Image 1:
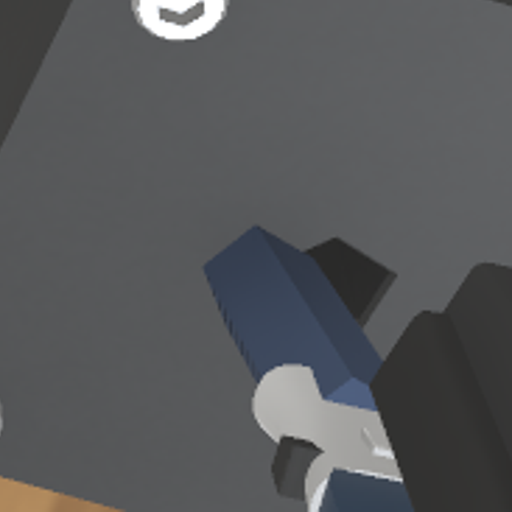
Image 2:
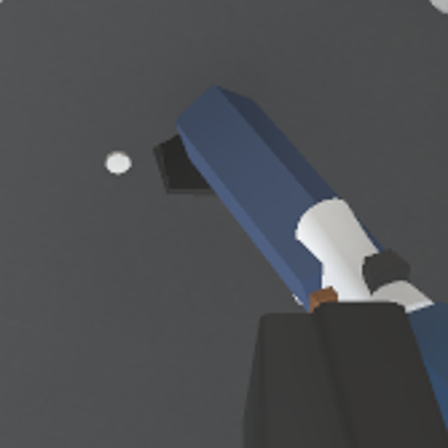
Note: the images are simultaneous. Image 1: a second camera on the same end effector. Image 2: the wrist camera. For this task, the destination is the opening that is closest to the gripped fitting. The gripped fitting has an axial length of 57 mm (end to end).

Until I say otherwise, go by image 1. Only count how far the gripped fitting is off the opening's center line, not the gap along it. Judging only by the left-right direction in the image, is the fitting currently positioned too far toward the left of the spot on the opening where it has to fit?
Yes
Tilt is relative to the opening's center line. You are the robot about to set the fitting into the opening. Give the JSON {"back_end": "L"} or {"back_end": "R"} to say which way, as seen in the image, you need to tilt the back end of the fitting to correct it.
{"back_end": "L"}
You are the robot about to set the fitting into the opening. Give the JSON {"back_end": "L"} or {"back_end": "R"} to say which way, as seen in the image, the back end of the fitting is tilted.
{"back_end": "R"}
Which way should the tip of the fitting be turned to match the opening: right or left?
Right
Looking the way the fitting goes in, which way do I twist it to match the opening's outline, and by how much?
Clockwise, 4°
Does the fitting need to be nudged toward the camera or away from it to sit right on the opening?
Away from it
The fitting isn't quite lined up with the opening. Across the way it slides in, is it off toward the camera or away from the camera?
toward
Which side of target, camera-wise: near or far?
Near.
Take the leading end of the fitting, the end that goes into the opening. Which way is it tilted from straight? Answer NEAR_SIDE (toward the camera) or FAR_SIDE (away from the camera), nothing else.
FAR_SIDE
